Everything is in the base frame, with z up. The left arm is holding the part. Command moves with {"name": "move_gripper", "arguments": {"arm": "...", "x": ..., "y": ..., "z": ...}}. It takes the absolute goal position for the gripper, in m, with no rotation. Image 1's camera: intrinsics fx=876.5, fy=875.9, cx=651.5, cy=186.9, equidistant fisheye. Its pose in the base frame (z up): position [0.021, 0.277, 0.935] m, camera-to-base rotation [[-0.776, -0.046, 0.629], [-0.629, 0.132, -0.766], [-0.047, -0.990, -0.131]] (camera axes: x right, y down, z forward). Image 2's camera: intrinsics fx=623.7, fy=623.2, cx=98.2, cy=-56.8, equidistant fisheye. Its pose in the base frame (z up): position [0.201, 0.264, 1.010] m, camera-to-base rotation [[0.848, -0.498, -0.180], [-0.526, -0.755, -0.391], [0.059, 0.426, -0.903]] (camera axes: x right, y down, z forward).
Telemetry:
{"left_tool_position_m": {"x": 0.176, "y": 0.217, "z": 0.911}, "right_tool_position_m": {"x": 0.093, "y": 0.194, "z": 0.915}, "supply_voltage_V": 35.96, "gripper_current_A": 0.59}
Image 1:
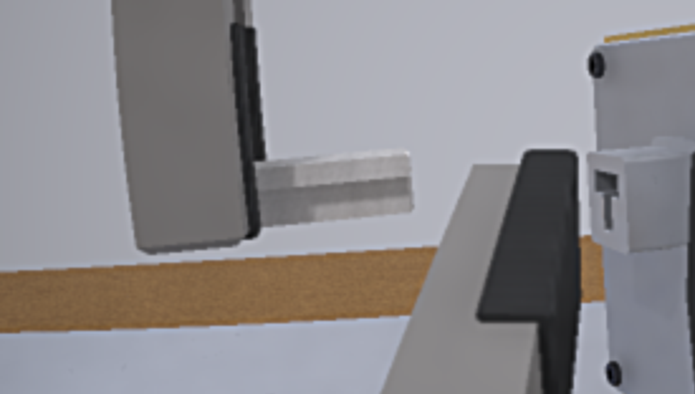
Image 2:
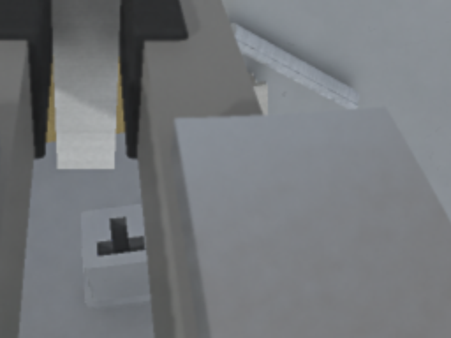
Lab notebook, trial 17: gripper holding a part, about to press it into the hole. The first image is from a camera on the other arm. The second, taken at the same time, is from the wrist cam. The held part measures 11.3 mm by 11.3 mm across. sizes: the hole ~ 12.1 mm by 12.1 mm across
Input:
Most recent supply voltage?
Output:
35.96 V

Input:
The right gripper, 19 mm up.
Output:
{"name": "move_gripper", "arguments": {"arm": "right", "x": 0.093, "y": 0.194, "z": 0.934}}
